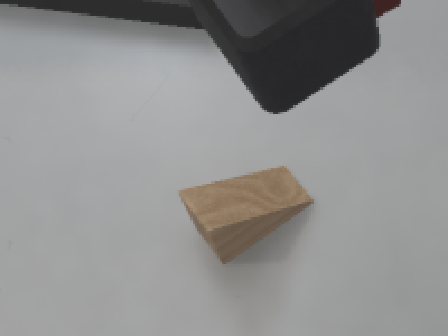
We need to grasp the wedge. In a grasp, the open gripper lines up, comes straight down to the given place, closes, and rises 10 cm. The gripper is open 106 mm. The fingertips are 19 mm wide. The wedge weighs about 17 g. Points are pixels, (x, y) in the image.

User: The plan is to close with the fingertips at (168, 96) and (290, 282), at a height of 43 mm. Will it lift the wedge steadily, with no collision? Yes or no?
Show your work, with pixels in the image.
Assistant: Way in: clear.
Between the pads: nothing. They close 7 mm short of it.
Answer: No
